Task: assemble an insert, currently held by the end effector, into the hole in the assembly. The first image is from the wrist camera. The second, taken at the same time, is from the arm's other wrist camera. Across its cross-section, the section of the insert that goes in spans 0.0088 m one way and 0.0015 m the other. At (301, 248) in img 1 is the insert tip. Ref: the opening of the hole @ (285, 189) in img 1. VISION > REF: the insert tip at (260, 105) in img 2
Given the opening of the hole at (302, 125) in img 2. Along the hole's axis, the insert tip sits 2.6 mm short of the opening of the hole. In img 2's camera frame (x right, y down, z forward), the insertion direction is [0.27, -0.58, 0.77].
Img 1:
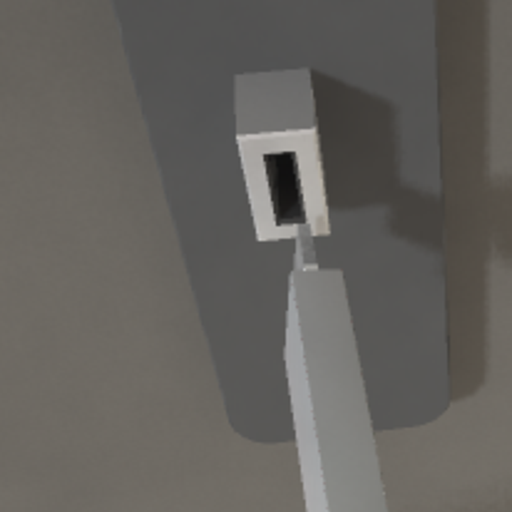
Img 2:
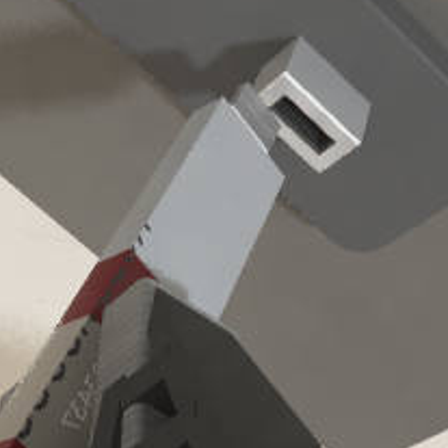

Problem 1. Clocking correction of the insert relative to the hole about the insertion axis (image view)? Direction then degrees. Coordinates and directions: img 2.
CCW 10 deg
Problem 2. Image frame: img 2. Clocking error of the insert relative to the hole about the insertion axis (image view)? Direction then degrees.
CW 10 deg
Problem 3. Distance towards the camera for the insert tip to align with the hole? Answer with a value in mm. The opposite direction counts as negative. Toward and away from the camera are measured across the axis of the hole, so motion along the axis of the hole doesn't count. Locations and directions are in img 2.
-2.4
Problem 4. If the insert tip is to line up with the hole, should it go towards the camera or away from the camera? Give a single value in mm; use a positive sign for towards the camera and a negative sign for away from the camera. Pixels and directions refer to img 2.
-2.4
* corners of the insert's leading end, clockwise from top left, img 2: (240, 85), (248, 81), (280, 124), (273, 128)
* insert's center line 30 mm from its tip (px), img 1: (333, 444)
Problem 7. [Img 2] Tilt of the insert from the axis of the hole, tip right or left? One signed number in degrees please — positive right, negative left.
3
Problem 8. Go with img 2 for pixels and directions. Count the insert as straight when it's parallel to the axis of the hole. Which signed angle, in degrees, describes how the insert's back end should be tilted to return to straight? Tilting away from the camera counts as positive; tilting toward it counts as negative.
-2°
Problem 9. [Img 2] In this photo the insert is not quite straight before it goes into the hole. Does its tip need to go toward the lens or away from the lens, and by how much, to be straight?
Away from the lens, 2°
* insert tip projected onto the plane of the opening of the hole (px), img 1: (300, 234)
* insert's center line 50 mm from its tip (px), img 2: (135, 334)
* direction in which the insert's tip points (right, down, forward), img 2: [0.33, -0.58, 0.74]
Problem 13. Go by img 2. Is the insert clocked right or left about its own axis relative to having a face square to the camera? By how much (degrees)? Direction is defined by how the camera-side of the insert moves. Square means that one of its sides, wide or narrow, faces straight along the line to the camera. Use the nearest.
right, 29°
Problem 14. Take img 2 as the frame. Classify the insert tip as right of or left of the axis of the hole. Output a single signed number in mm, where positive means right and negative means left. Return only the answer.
-6.9
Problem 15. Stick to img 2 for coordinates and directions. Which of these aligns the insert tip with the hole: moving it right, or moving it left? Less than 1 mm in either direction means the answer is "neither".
right
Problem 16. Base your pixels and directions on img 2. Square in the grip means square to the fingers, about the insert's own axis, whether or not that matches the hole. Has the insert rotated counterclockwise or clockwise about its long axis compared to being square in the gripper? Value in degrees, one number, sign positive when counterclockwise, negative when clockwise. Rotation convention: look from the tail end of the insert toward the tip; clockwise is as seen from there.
-10
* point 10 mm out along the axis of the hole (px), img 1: (289, 247)
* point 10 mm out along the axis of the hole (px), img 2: (289, 161)
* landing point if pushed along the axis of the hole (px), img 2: (264, 96)
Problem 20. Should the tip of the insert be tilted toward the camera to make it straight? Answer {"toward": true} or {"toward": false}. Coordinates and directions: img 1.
{"toward": false}
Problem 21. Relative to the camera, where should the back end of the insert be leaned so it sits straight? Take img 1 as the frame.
Toward the camera
